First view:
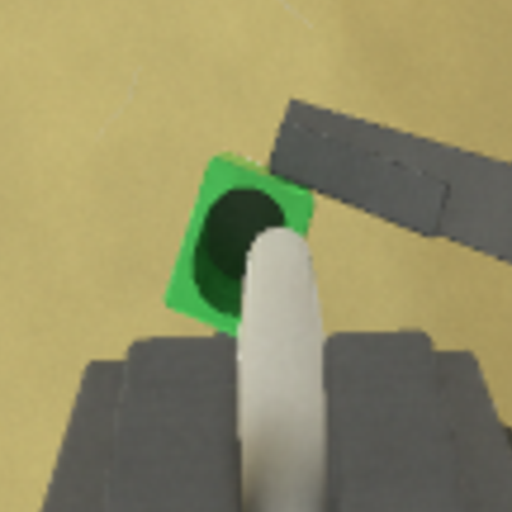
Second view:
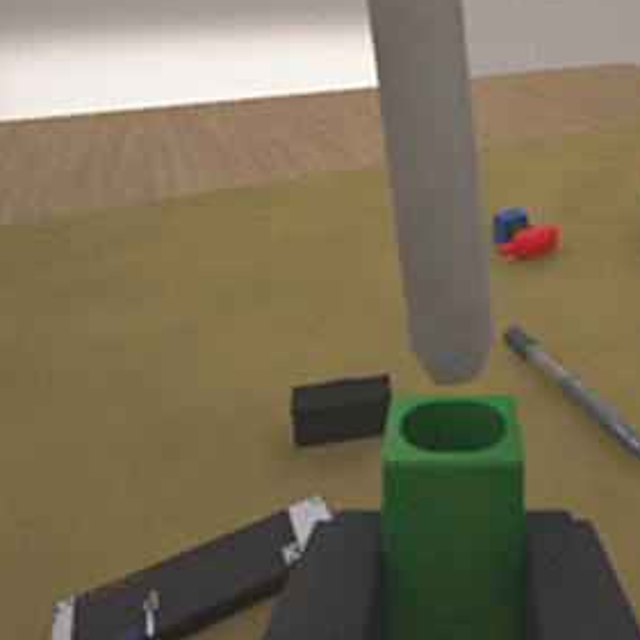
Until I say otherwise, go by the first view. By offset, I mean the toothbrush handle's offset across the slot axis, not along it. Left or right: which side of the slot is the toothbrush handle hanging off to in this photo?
right
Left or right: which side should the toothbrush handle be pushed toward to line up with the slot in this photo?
left
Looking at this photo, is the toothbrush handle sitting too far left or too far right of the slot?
It's sitting too far right.
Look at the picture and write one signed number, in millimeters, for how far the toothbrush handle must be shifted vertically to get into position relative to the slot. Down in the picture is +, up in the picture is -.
-1 mm
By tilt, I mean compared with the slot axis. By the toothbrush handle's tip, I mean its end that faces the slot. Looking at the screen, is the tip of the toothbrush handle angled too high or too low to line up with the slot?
Too high
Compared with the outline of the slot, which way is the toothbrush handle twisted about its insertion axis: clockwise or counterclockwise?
It's twisted counterclockwise.
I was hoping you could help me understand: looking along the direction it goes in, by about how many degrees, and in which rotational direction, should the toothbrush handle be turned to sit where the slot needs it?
9° clockwise
